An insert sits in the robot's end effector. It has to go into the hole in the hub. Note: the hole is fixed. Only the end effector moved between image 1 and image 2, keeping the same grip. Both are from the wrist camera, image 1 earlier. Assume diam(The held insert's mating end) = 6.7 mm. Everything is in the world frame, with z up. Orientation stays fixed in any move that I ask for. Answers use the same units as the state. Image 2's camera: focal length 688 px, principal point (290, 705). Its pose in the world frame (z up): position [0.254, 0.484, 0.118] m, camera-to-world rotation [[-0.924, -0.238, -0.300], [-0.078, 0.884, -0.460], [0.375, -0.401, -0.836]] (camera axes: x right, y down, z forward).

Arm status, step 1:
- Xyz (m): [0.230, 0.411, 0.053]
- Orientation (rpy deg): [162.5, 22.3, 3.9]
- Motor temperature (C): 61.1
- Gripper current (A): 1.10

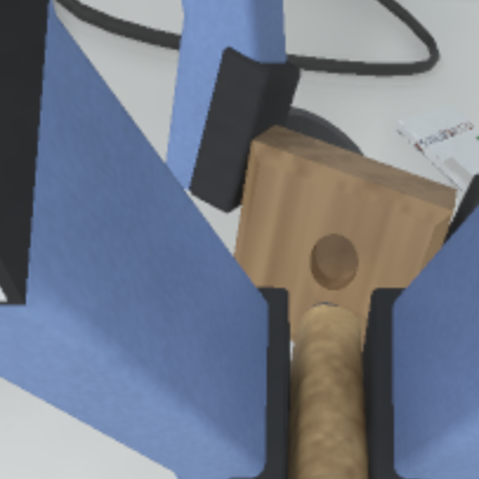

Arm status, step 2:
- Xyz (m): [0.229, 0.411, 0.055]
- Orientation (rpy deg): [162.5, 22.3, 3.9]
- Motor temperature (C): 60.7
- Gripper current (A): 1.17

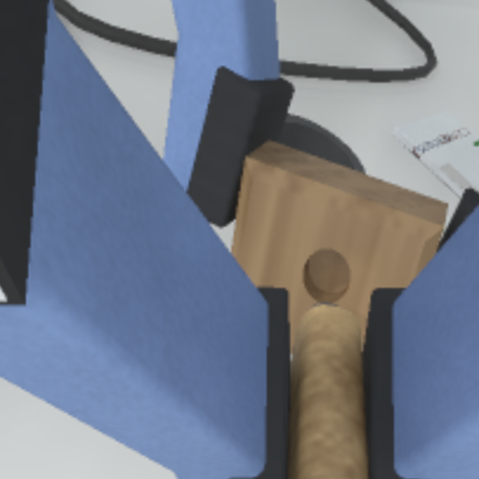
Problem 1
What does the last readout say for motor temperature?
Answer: 60.7 C
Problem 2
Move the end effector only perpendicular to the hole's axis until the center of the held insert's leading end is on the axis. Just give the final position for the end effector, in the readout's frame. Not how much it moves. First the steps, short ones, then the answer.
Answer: Now at [0.229, 0.411, 0.055]
Move by [0.002, -0.001, 0.002]
x: 0.229 + 0.002 = 0.231
y: 0.411 - 0.001 = 0.410
z: 0.055 + 0.002 = 0.057
Answer: [0.231, 0.410, 0.057]
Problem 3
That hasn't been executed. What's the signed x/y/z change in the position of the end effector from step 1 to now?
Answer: [-0.001, 0.000, 0.002]
